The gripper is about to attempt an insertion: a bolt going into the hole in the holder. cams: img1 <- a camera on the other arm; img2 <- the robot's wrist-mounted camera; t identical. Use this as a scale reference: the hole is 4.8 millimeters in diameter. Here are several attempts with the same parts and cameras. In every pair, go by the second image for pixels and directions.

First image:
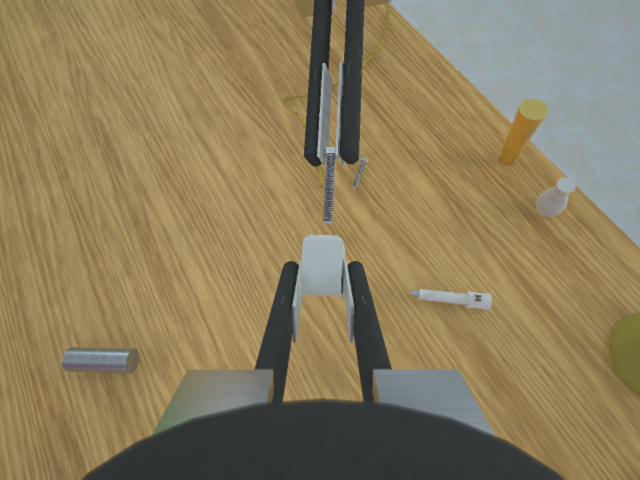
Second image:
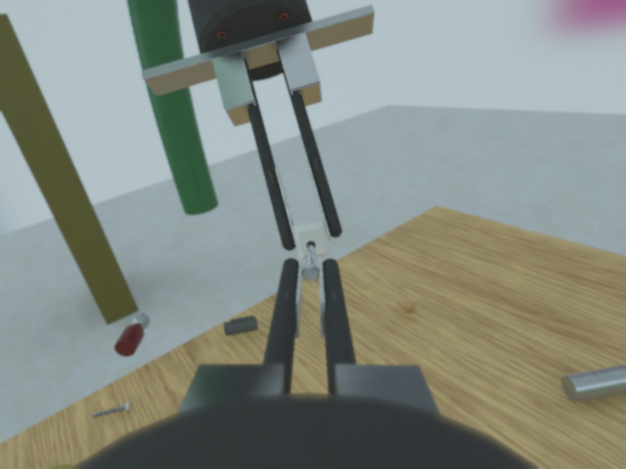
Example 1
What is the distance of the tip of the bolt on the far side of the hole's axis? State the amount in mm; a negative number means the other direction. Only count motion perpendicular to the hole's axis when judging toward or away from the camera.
0
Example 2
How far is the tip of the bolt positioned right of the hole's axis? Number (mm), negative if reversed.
0
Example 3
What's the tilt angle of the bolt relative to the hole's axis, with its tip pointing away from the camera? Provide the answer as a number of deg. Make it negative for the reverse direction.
0
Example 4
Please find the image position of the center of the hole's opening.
(310, 245)
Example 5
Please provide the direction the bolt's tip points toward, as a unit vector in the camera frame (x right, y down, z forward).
[-0.01, -0.25, 0.97]
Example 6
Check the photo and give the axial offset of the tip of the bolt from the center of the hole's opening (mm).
6 mm

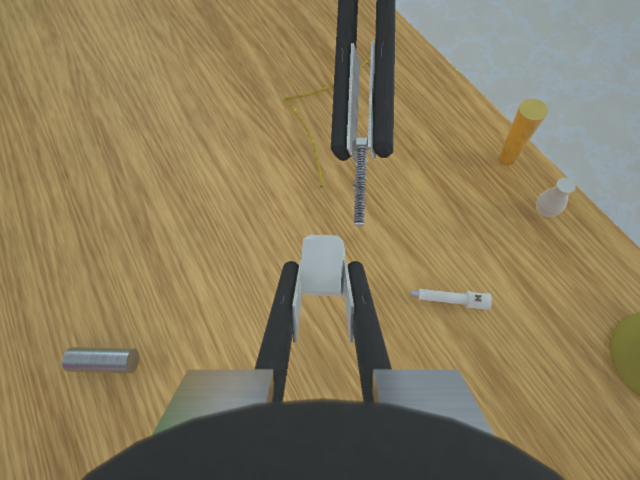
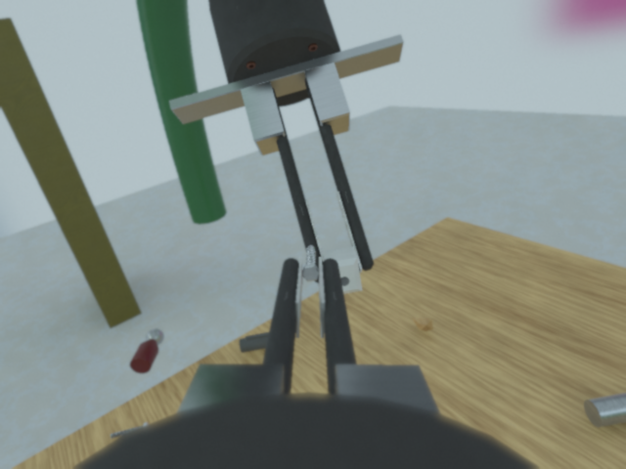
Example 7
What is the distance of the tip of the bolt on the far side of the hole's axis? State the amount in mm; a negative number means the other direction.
-18
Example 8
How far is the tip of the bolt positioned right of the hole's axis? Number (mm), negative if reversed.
-14
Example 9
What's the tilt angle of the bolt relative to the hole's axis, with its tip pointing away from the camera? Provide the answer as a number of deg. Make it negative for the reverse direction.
0
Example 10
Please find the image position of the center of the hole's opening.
(344, 281)
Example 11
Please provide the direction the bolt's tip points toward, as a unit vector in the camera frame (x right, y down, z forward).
[-0.01, -0.25, 0.97]
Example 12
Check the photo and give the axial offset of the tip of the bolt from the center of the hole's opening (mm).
1 mm

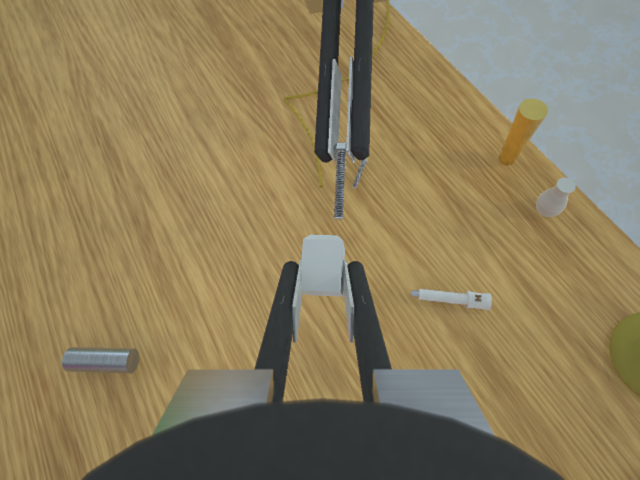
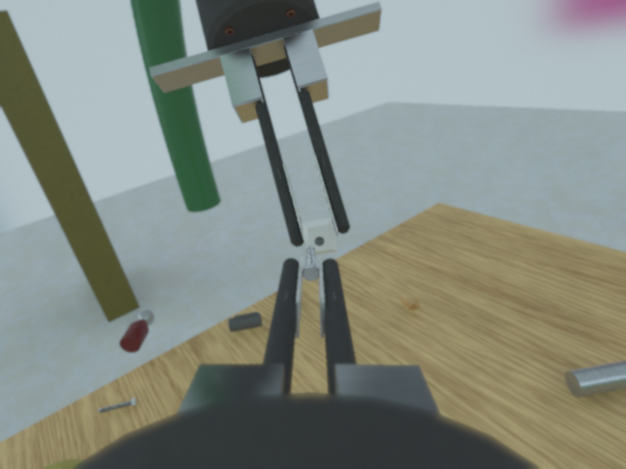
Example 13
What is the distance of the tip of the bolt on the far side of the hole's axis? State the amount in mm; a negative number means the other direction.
1
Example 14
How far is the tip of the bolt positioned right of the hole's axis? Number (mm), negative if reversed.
-4
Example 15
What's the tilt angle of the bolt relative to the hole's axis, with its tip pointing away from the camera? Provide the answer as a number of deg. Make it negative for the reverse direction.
0
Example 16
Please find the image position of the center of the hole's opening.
(319, 241)
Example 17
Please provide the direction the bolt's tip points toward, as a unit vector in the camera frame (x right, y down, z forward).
[-0.01, -0.26, 0.97]
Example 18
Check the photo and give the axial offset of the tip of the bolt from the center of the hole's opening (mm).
8 mm
